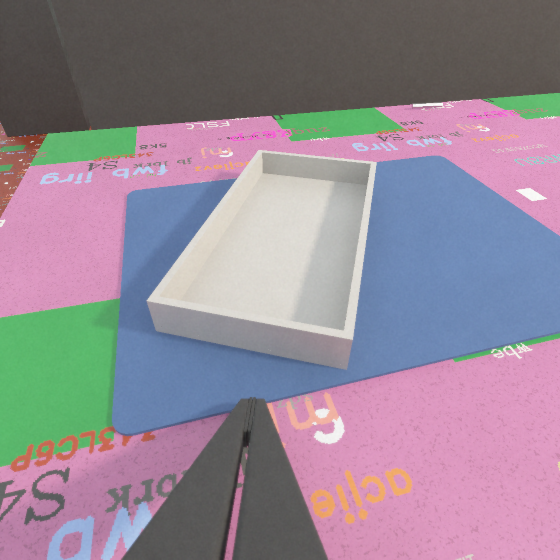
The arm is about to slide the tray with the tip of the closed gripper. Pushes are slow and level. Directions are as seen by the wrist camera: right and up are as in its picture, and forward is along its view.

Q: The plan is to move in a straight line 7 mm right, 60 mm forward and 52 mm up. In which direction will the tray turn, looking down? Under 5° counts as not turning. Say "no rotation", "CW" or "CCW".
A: no rotation

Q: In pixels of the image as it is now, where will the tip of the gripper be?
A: [273, 273]

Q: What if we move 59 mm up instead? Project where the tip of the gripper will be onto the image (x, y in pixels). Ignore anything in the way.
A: [252, 253]
